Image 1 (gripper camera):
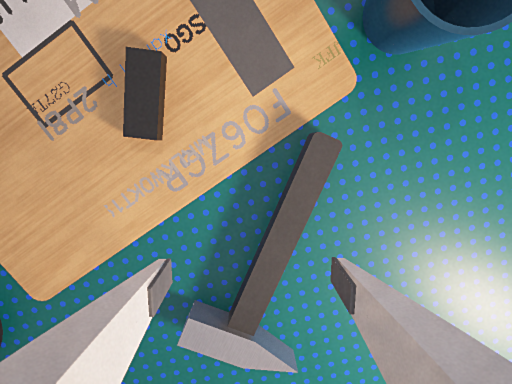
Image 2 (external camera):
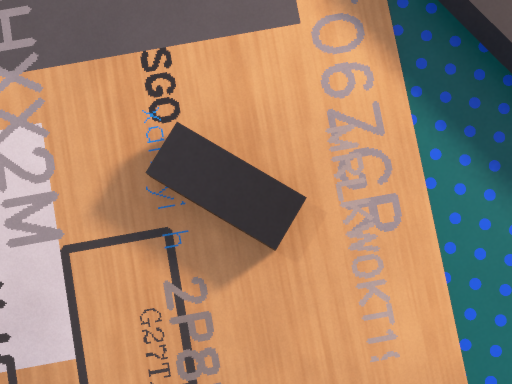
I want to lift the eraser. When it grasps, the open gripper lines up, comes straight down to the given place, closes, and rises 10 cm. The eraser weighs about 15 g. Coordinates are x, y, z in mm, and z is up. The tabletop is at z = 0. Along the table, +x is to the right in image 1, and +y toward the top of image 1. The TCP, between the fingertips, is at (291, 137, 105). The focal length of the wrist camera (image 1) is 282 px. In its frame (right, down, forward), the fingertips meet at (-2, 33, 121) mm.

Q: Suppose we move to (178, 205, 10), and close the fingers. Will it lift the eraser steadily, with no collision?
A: No

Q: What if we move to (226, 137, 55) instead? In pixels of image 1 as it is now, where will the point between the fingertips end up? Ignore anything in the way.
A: (140, 233)

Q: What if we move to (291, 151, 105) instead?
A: (251, 238)

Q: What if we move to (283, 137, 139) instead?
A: (225, 321)

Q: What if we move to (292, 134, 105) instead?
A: (253, 277)
